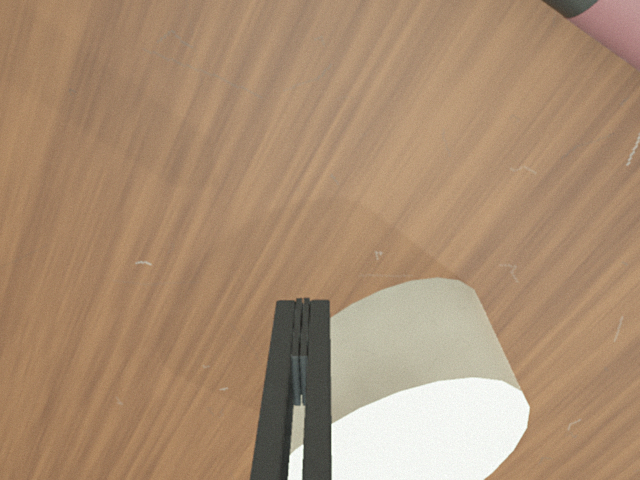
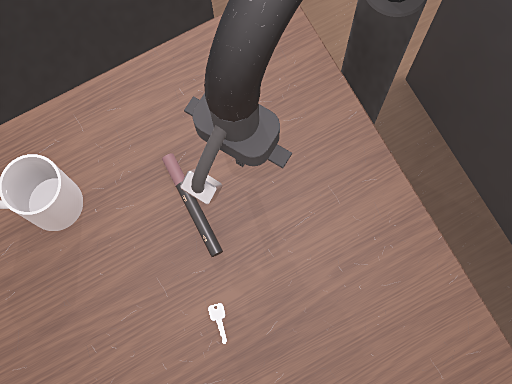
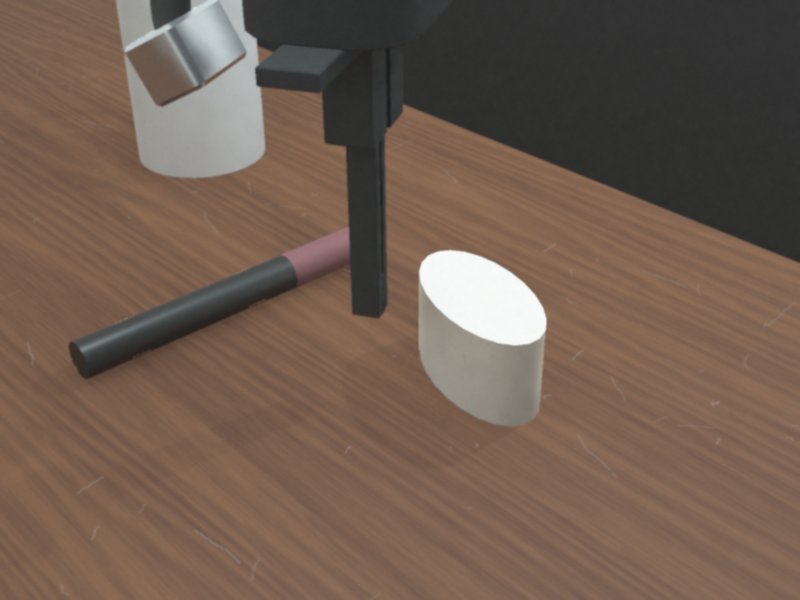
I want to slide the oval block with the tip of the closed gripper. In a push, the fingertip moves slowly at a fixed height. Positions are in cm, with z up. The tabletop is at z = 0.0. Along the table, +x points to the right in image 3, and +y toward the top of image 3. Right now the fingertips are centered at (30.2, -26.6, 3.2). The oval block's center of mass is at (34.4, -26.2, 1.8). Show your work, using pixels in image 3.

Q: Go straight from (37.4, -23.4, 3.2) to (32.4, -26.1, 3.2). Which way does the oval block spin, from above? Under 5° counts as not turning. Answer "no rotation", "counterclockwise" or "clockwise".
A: Center of mass: (479, 334)
Path: (549, 266) to (426, 303)
Looking along the push, its line passes 1.1 cm right of the center of mass.
Pushing on the right turns it counterclockwise.
Answer: counterclockwise
